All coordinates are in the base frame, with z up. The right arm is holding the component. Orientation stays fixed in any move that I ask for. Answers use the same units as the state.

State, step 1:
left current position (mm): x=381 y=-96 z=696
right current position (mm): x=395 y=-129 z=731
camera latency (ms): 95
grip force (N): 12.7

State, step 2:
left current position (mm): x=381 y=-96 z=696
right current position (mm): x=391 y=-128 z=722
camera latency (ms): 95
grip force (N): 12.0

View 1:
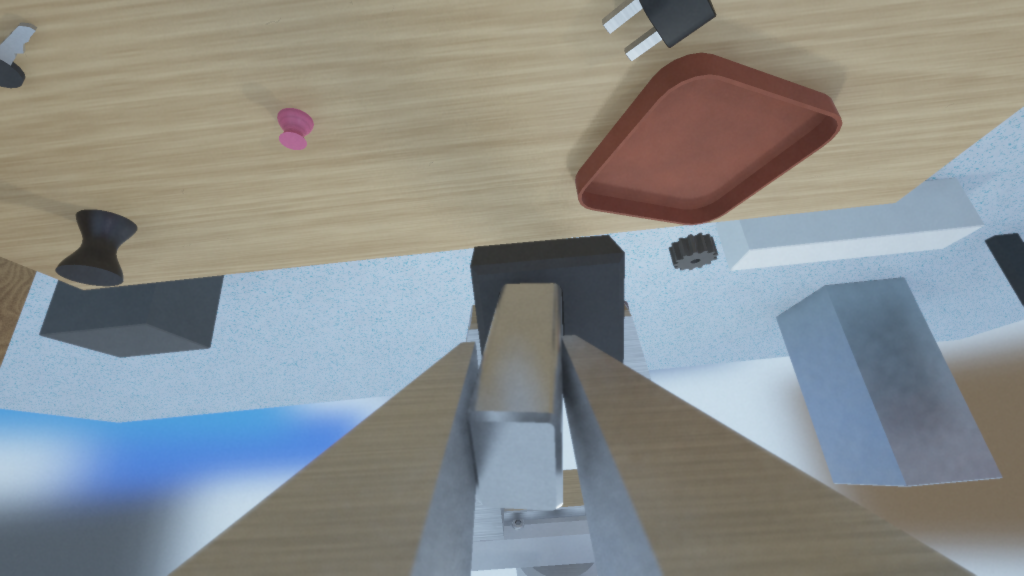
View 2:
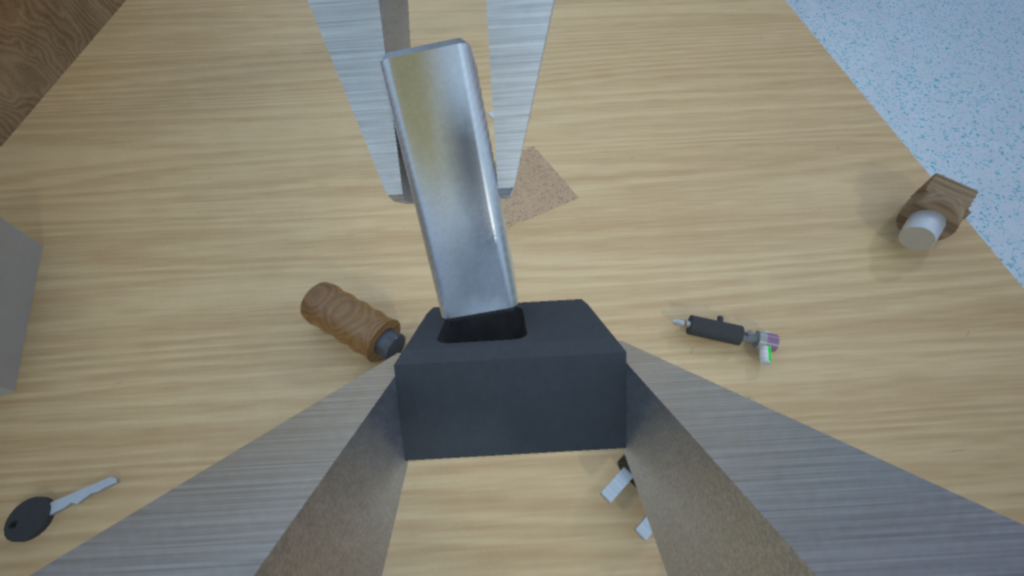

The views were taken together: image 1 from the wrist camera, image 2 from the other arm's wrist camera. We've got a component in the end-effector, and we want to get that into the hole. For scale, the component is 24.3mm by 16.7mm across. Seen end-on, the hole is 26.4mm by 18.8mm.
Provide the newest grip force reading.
12.0 N
